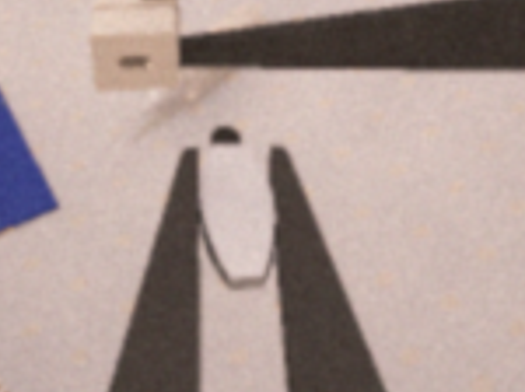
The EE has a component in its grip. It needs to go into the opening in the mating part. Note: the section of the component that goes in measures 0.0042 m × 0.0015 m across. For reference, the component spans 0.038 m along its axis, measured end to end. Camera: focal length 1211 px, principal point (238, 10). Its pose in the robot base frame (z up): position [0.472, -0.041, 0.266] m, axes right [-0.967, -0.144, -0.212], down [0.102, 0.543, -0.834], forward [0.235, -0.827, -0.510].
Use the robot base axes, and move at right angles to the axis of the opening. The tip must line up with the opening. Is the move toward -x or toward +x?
+x
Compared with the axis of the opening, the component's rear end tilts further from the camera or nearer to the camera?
Nearer
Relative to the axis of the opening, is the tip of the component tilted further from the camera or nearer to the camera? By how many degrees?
Further, 8°
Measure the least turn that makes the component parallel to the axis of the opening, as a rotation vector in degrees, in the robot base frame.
[-7, -1, -4]
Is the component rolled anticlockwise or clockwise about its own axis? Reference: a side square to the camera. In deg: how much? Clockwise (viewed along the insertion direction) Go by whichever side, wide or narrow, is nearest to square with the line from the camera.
Unclear from this view: probably between 26° clockwise and 8° anticlockwise. A closer look or another angle would help.
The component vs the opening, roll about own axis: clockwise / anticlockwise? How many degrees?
Can't tell exactly from this view: probably between 32° clockwise and 2° anticlockwise. I'd look again from closer, or from another side.
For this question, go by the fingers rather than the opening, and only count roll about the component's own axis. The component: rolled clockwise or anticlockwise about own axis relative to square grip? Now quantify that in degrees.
Unclear from this view: somewhere between 30° clockwise and 4° anticlockwise. I'd look again from closer, or from another side.
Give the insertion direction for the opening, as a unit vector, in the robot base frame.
[0.19, -0.98, -0.04]
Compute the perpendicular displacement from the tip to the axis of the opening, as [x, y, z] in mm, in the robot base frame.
[12.6, 2.3, 3.2]
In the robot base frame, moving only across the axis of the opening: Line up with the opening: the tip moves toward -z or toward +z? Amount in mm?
+z, 3.2 mm
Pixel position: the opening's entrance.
(134, 62)
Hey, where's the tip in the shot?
(224, 128)
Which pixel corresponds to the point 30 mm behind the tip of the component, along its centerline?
(240, 243)
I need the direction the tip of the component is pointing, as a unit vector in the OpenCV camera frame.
[-0.07, -0.36, 0.93]
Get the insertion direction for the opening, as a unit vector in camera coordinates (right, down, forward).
[-0.03, -0.48, 0.88]
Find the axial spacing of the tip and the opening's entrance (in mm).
17.6 mm
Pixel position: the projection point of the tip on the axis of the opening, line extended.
(128, 127)
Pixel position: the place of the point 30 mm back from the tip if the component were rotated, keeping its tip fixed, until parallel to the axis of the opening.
(229, 272)
